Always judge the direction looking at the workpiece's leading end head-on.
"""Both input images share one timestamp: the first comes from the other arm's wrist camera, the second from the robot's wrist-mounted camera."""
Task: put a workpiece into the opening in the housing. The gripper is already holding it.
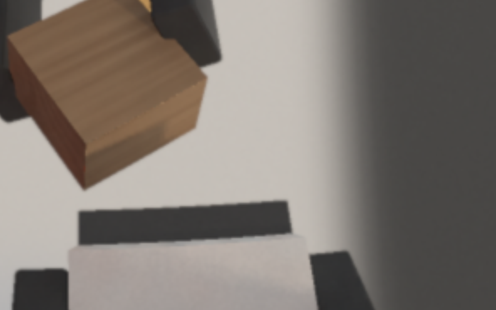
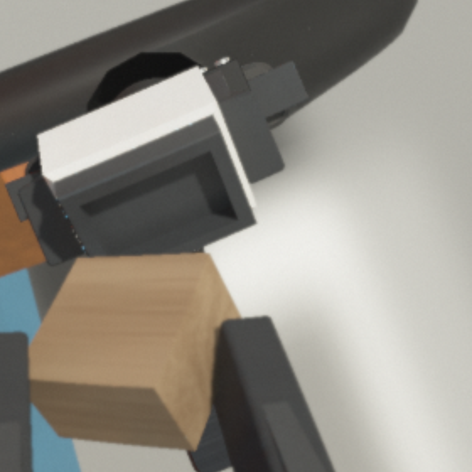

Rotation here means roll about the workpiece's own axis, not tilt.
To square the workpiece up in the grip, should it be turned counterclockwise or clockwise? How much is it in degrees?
29 degrees counterclockwise
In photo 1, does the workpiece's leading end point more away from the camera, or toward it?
toward
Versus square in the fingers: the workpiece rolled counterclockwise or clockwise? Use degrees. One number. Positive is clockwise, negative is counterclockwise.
29
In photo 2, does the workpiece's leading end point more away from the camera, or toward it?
away
